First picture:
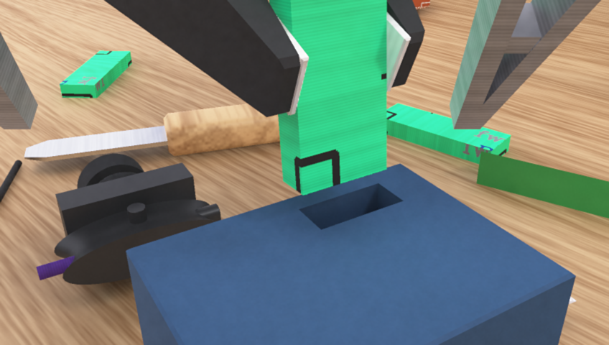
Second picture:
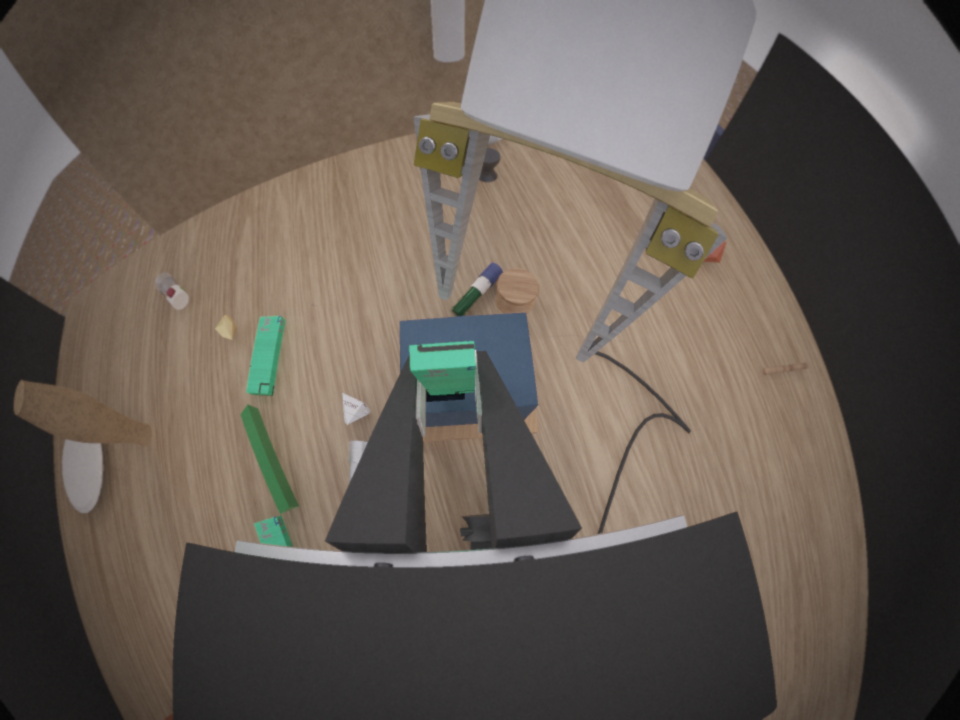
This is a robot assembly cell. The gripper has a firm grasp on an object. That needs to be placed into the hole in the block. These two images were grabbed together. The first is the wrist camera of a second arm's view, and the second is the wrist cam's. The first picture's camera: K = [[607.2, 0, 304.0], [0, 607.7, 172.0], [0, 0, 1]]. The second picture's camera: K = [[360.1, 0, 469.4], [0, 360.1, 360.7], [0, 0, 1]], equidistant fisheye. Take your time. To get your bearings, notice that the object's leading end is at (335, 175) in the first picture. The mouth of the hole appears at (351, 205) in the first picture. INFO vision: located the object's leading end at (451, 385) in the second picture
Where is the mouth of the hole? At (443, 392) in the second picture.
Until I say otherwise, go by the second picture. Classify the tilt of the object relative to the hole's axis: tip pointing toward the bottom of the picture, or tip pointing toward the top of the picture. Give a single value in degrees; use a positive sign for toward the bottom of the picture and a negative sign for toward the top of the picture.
-6

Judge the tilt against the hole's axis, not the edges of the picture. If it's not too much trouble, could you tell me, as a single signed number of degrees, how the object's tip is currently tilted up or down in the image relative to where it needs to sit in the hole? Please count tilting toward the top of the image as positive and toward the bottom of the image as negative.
+6°
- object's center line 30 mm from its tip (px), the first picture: (329, 16)
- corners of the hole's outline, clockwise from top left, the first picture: (298, 209), (378, 183), (403, 200), (321, 229)

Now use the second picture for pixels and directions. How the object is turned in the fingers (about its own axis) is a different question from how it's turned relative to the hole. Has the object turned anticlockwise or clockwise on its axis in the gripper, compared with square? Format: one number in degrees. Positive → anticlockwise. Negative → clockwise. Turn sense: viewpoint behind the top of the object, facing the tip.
0

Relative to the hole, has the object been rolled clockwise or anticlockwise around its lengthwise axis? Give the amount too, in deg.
0 degrees
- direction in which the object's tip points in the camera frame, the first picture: [0.06, 0.91, 0.41]
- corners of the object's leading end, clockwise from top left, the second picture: (430, 378), (472, 375), (473, 392), (430, 395)
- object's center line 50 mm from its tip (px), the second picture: (443, 360)
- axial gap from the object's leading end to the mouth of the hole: 8.4 mm
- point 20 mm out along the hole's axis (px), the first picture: (354, 113)
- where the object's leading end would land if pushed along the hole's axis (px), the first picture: (334, 212)
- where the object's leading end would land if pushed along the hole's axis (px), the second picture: (452, 389)
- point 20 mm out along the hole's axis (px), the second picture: (439, 380)

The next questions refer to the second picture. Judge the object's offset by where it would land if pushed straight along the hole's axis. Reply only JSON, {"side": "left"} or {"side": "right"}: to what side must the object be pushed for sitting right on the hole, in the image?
{"side": "left"}

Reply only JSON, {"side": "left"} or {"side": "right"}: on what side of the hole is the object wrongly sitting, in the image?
{"side": "right"}
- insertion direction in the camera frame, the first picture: [0.01, 0.87, 0.48]
